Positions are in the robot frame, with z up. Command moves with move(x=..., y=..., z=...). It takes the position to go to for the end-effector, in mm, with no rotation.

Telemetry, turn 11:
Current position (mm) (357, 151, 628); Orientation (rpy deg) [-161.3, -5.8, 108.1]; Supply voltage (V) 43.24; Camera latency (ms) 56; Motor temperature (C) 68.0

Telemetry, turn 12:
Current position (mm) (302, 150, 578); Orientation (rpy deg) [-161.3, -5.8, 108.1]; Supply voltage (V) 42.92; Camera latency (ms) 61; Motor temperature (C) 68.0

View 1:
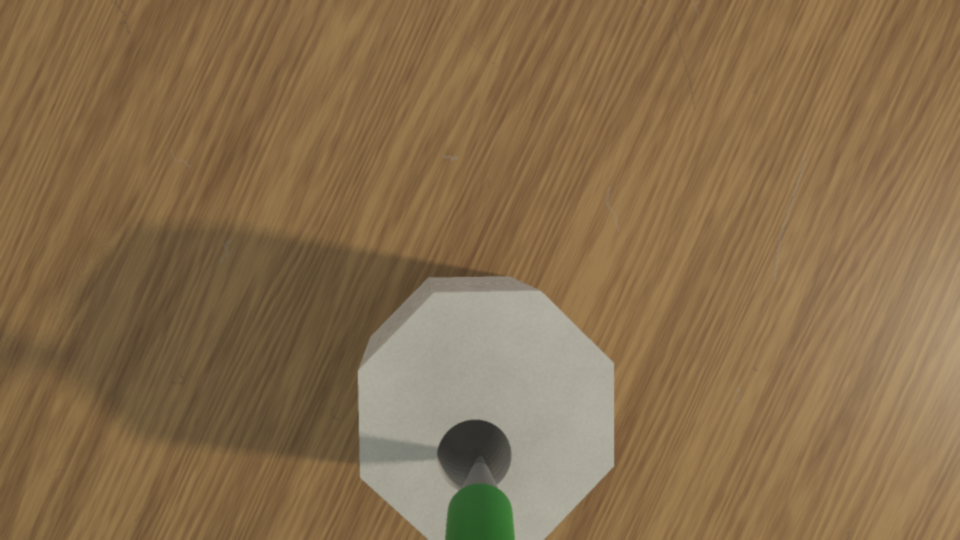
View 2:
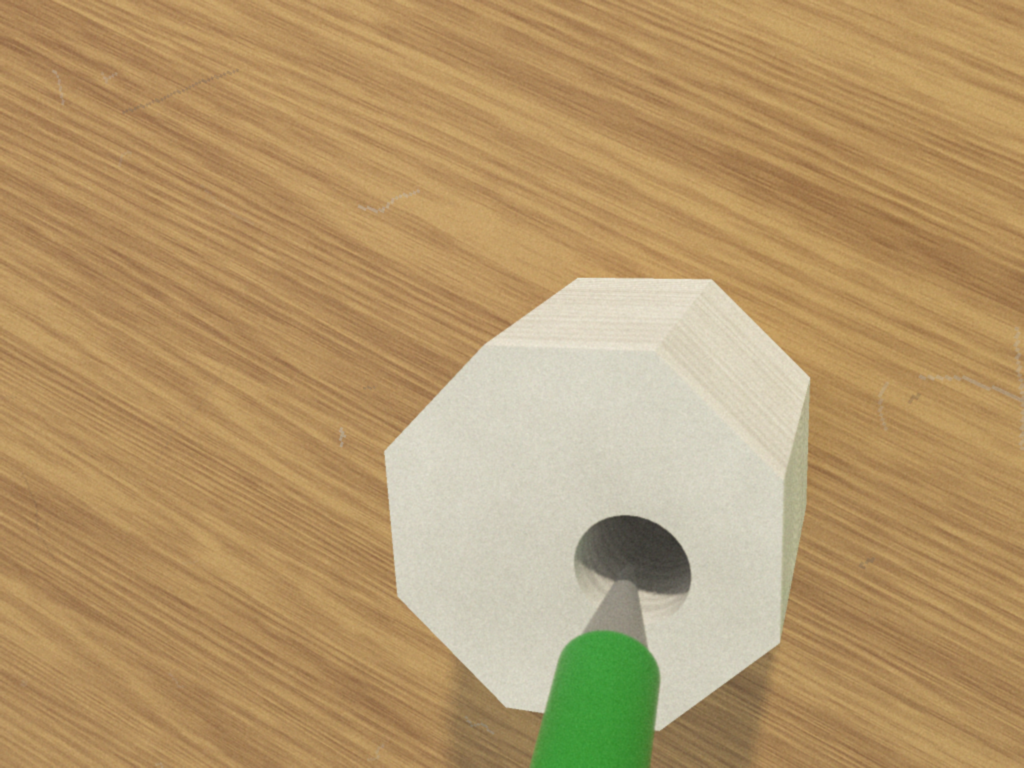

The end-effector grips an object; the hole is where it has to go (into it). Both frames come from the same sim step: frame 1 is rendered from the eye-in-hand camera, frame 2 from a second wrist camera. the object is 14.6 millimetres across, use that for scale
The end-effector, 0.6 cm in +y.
move(x=302, y=156, z=578)
